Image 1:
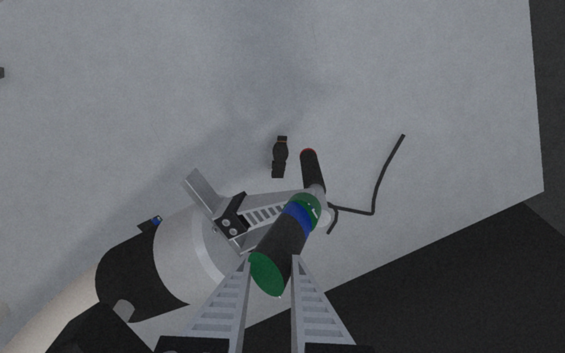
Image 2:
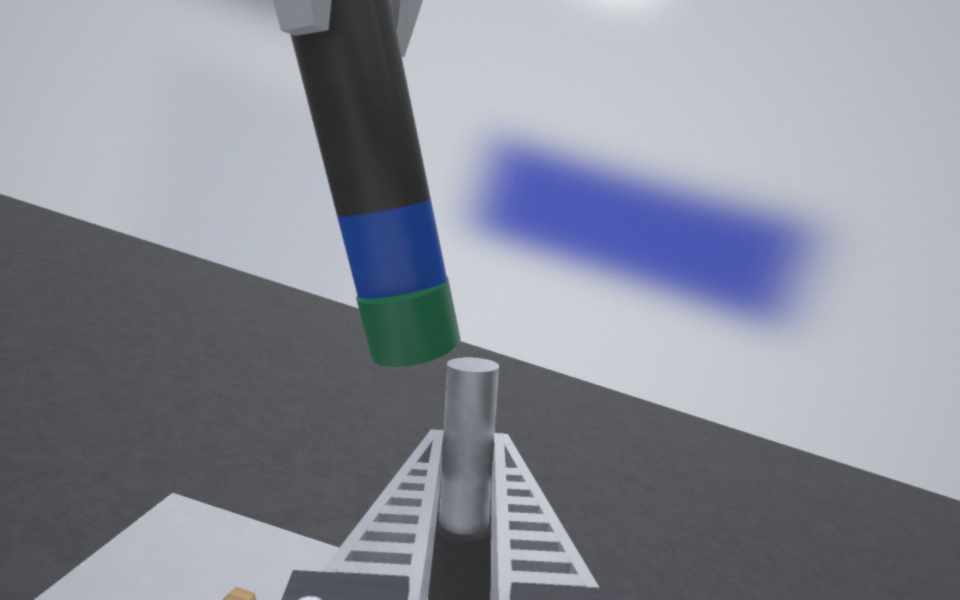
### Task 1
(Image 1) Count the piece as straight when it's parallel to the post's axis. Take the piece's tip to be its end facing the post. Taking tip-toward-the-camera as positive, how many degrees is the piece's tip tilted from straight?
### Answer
-9.3 degrees
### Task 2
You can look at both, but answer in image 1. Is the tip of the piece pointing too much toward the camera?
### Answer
No
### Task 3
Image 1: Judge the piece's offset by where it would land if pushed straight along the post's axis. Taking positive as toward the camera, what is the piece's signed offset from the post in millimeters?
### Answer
+9.9 mm
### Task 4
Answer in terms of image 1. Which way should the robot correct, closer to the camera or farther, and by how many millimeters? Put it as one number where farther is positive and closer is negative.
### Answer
+9.9 mm
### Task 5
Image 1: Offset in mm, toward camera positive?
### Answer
9.9 mm
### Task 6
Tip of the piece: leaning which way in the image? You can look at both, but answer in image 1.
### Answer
Right
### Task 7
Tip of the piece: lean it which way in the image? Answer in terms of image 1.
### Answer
Left
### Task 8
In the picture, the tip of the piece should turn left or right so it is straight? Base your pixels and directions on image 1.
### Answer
left
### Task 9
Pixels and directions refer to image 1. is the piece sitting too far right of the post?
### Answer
no
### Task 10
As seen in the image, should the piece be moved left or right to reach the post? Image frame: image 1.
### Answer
Right
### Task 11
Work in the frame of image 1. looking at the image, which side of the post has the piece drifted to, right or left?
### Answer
left
